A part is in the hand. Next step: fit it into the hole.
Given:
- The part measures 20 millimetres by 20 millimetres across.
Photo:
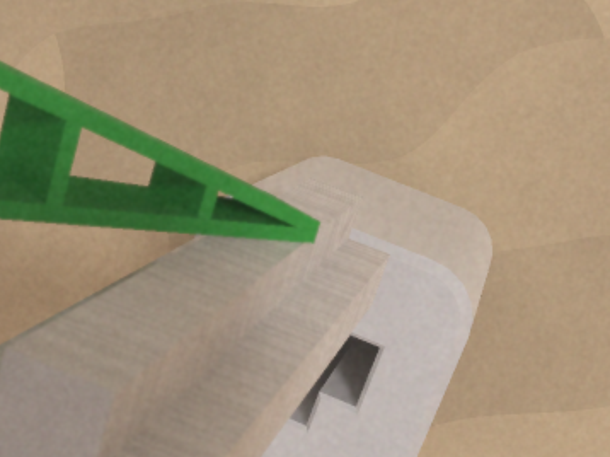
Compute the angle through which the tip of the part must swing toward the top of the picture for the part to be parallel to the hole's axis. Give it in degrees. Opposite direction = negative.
-0.5

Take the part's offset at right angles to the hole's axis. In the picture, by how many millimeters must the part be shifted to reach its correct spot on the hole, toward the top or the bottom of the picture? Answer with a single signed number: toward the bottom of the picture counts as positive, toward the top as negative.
+17 mm

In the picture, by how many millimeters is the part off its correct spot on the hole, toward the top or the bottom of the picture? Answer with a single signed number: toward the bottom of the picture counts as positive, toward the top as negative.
-17 mm

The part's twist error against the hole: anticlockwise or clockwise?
The twist error is anticlockwise.

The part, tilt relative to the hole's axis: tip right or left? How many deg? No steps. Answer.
right, 0.6°
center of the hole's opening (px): x=298, y=350
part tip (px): x=314, y=254
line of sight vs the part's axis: 16.6°
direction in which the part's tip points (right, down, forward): [0.24, -0.28, 0.93]
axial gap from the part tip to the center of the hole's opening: 10 mm
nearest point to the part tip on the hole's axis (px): x=283, y=368
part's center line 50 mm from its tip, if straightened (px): x=208, y=346
